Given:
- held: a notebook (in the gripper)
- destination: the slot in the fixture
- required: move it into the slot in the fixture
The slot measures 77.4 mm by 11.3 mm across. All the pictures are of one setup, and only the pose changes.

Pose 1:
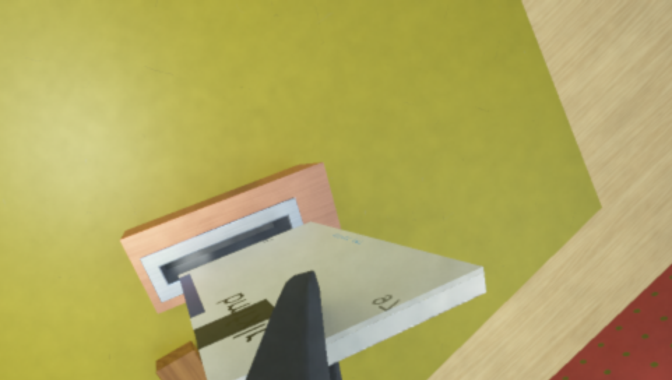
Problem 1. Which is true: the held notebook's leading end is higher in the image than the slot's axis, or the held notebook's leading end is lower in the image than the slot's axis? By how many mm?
higher, 2 mm

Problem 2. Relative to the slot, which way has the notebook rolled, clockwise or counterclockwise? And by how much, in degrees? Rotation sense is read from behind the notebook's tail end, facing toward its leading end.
0°

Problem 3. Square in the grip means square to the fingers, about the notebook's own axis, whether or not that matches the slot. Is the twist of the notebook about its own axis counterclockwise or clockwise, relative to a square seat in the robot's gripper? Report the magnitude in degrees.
clockwise, 1°

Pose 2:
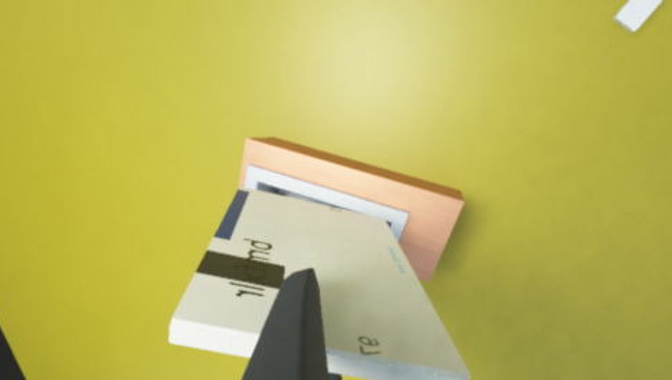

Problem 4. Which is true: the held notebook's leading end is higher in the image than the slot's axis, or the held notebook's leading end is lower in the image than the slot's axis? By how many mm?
higher, 6 mm

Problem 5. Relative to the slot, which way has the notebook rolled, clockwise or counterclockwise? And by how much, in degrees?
0°

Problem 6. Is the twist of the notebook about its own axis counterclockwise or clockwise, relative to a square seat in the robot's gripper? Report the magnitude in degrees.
clockwise, 29°

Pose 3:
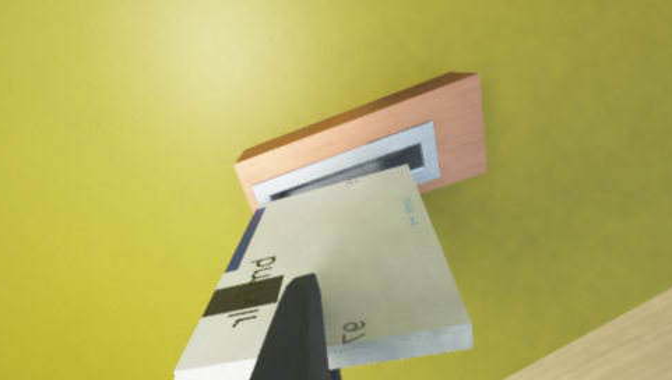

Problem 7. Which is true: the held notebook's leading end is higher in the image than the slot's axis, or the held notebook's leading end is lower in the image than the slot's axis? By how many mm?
lower, 2 mm

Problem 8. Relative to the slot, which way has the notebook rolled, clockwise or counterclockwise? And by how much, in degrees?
clockwise, 2°

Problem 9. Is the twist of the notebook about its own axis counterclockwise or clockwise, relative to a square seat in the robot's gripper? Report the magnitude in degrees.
0°

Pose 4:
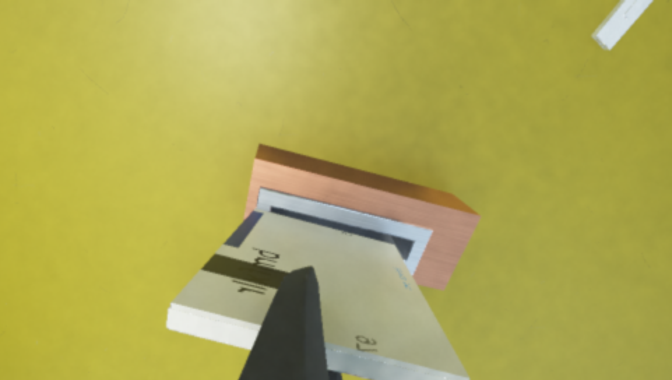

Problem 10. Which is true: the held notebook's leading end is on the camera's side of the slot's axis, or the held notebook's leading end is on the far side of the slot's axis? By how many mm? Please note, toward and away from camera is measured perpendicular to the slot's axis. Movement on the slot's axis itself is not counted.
camera's side, 6 mm

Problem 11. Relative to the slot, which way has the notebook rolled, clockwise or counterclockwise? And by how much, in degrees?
0°

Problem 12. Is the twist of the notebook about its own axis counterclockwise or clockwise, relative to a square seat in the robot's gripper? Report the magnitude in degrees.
clockwise, 30°

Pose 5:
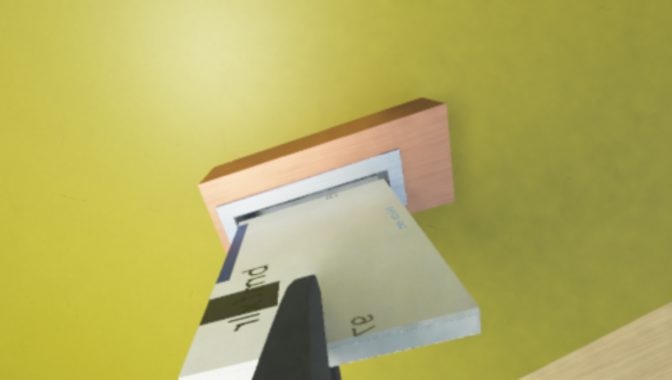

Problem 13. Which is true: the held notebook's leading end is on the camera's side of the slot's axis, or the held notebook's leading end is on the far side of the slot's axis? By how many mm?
0 mm

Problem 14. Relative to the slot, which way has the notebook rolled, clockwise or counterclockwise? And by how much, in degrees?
0°

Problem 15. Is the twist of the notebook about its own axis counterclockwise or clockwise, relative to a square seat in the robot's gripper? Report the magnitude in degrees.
0°

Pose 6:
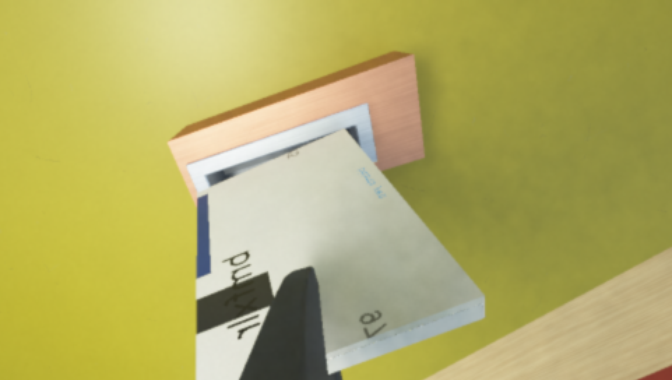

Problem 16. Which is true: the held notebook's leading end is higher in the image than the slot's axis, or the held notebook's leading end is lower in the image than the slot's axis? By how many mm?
higher, 2 mm

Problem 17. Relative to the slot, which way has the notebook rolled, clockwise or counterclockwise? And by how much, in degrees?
counterclockwise, 3°

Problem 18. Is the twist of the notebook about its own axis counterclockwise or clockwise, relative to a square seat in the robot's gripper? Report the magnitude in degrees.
counterclockwise, 4°

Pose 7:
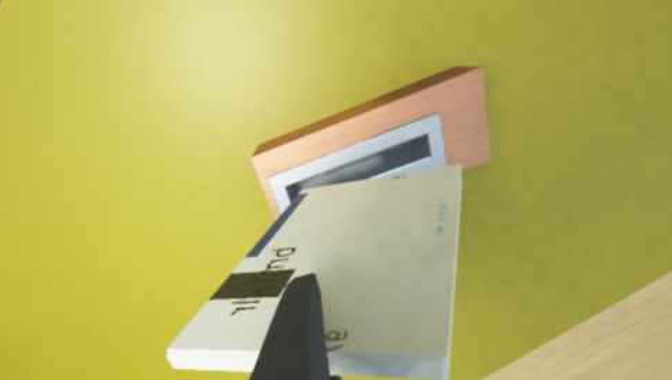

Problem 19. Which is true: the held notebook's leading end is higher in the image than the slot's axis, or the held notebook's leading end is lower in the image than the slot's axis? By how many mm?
higher, 2 mm

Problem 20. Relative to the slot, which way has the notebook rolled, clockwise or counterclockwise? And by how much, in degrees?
clockwise, 6°

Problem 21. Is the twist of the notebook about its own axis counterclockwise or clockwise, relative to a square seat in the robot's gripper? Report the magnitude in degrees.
clockwise, 3°

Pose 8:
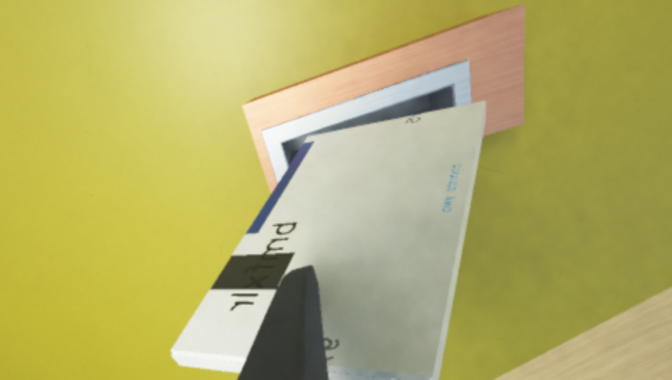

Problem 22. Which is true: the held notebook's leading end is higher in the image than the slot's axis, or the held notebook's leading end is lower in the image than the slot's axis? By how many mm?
higher, 2 mm

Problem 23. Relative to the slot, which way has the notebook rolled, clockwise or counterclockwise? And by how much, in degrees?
0°

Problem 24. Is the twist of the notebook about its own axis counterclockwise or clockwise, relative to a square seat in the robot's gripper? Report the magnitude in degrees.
clockwise, 3°
